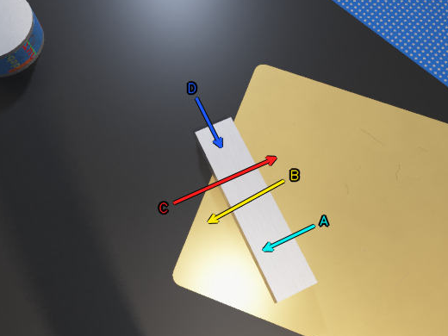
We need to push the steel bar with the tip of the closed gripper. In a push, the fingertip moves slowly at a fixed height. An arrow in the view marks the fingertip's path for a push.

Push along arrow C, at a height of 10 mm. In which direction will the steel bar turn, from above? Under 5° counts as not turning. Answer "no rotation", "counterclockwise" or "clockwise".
clockwise

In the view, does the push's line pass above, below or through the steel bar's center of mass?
Above it

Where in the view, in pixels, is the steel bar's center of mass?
(251, 205)

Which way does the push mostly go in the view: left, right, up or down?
right
